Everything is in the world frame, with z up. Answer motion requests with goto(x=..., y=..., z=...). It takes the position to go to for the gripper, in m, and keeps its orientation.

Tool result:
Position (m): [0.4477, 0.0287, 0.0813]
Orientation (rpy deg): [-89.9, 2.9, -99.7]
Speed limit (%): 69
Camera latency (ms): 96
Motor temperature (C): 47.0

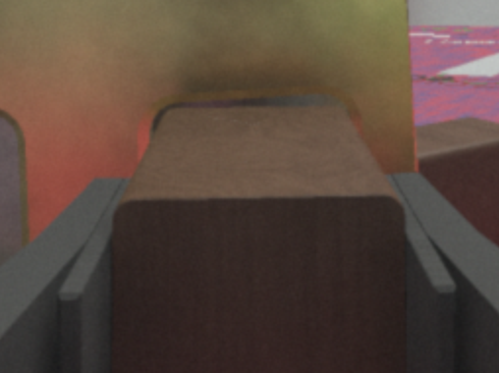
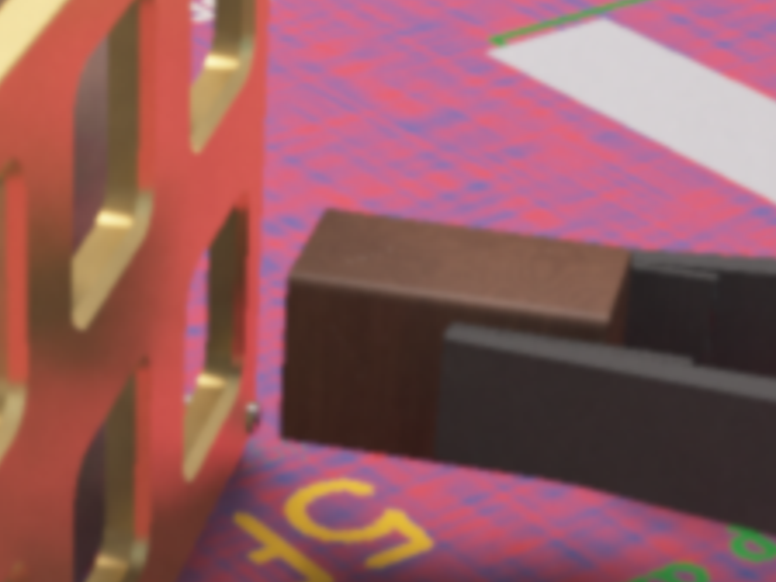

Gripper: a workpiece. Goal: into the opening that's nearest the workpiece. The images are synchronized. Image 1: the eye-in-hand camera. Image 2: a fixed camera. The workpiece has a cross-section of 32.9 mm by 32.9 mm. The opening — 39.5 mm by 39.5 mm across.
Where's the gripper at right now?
[0.4477, 0.0287, 0.0813]

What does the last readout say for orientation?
[-89.9, 2.9, -99.7]

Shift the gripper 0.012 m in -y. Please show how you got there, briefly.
Now at [0.4477, 0.0287, 0.0813]
Move by [0.0000, -0.0120, 0.0000]
x: 0.4477 + 0.0000 = 0.4477
y: 0.0287 - 0.0120 = 0.0167
z: 0.0813 + 0.0000 = 0.0813
Answer: goto(x=0.4477, y=0.0167, z=0.0813)
